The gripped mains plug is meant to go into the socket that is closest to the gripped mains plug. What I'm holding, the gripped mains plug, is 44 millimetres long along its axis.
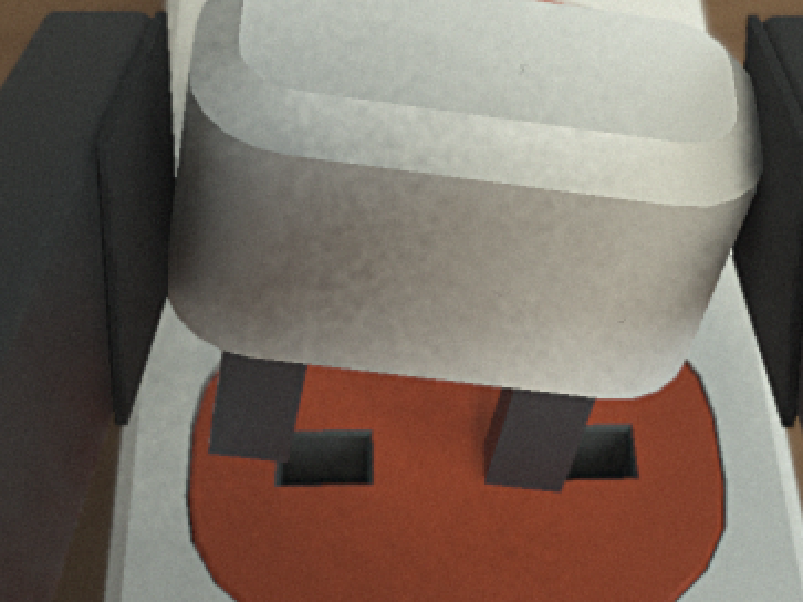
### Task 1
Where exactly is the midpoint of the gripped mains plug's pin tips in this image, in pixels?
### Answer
(386, 456)

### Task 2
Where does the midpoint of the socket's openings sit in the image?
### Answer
(456, 454)

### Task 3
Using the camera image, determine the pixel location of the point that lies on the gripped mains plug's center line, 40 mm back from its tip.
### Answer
(479, 101)

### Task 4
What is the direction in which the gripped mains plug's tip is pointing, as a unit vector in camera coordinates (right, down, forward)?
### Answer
[-0.19, 0.69, 0.70]

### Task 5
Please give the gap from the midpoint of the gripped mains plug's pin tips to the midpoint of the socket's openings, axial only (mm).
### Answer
5.2 mm

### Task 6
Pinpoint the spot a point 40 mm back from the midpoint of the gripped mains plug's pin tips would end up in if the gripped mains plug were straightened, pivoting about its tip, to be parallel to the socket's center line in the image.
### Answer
(382, 84)

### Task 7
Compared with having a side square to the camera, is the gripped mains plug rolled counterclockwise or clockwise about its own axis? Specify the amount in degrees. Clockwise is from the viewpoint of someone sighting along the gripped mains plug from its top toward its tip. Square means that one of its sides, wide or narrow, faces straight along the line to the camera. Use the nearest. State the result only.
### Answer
Counterclockwise, 10°

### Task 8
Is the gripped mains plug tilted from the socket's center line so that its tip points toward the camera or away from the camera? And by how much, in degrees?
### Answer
Away, 1°

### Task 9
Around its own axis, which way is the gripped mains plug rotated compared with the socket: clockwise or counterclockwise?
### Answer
Clockwise

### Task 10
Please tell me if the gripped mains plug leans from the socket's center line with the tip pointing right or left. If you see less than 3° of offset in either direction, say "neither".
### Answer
Left

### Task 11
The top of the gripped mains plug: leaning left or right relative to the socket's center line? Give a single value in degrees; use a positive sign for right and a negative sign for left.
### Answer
9

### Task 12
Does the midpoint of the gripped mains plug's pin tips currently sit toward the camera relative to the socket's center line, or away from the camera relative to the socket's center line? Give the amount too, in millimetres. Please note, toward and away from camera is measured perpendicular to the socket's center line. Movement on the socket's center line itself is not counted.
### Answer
Toward, 4.2 mm

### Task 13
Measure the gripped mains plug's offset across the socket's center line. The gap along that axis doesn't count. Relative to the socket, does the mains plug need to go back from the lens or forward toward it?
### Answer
Back from the lens, 4.2 mm.

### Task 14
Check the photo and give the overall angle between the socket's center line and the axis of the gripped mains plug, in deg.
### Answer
9°

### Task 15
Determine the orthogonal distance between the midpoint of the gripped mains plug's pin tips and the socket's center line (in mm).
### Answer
7.1 mm
